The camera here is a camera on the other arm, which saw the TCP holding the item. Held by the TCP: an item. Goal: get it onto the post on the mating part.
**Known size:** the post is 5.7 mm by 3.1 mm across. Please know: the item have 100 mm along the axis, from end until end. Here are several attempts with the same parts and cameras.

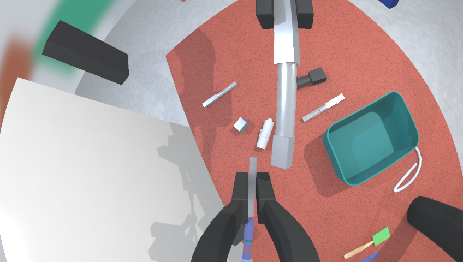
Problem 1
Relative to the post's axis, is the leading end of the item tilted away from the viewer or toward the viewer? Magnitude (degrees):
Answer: Away, 5°
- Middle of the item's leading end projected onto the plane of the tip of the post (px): (281, 167)

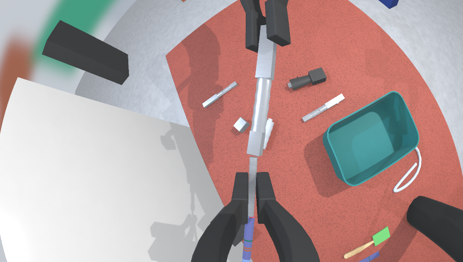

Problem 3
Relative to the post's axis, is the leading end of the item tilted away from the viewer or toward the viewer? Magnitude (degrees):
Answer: Away, 2°
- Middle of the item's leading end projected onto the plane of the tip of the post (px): (254, 156)

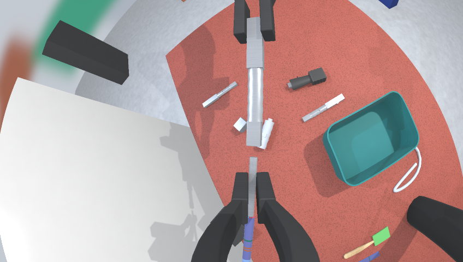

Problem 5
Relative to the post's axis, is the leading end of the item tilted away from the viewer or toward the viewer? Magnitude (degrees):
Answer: 0°
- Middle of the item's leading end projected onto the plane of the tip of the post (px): (253, 157)

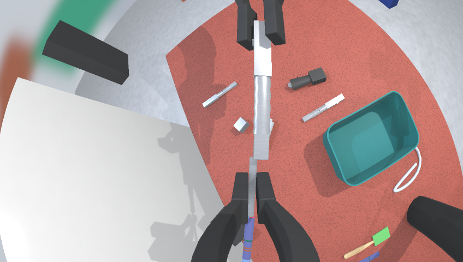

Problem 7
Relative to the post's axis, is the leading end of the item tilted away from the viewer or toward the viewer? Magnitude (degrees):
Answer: 0°
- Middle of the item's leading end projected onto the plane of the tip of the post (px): (260, 159)

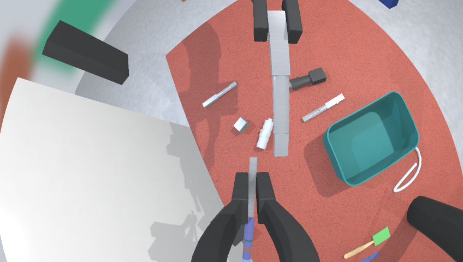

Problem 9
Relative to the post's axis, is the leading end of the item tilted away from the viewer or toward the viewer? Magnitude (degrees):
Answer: Away, 15°
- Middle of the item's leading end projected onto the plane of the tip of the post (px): (280, 157)

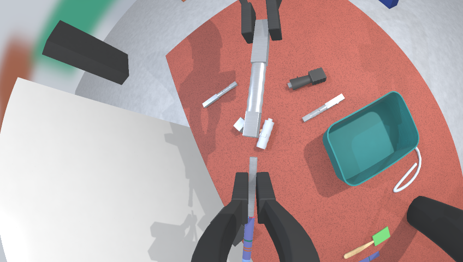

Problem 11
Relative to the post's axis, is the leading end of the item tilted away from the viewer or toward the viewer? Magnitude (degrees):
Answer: Toward, 8°
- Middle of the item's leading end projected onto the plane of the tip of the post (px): (249, 157)

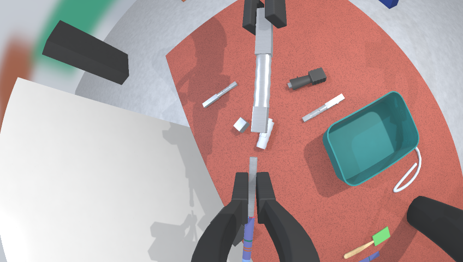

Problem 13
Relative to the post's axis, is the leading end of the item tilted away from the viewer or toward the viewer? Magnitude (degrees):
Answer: Toward, 2°
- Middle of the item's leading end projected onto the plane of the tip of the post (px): (258, 158)

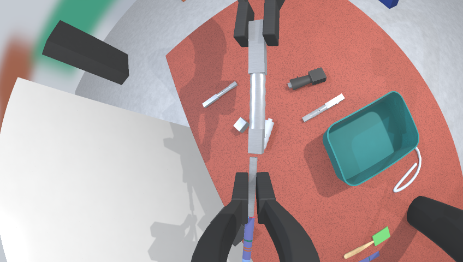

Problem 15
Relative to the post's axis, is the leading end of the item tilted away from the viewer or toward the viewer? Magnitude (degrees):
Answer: 0°
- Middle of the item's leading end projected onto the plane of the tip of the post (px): (255, 157)
